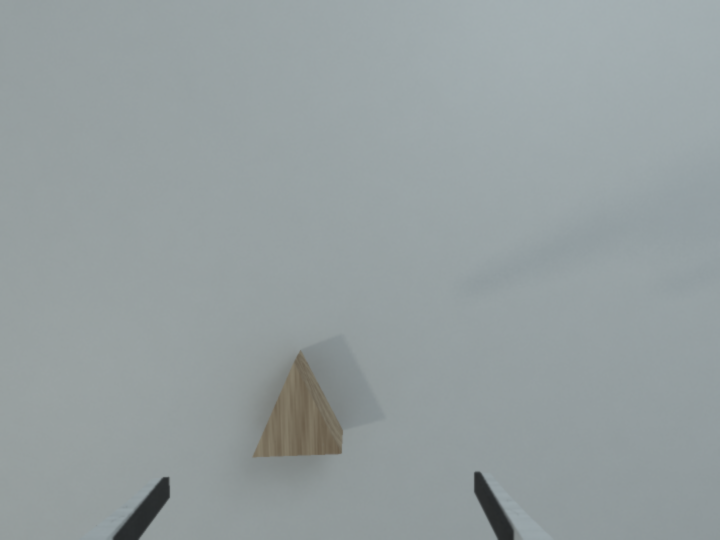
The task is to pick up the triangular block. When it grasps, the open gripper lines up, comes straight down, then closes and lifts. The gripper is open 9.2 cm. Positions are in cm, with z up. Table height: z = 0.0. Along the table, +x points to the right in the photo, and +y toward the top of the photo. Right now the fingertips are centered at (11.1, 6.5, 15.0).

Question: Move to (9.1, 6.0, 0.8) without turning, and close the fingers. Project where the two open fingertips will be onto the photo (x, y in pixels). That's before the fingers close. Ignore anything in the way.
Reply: (227, 377) and (381, 375)

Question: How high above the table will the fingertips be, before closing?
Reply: 0.8 cm

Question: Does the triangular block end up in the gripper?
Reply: Yes

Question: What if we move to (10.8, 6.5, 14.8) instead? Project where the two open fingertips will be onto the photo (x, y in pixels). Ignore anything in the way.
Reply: (162, 484) and (463, 479)
